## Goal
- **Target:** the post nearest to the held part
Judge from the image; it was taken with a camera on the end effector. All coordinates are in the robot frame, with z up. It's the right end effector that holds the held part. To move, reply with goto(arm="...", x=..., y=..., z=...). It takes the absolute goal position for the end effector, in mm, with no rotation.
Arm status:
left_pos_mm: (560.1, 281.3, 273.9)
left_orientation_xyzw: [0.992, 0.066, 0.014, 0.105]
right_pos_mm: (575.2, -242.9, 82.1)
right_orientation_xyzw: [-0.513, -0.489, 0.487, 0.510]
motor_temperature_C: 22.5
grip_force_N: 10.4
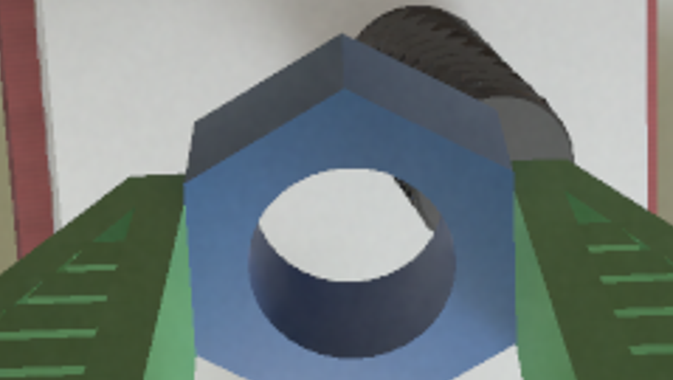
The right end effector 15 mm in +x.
goto(arm="right", x=590.2, y=-242.9, z=82.1)
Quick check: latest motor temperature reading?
22.5 C
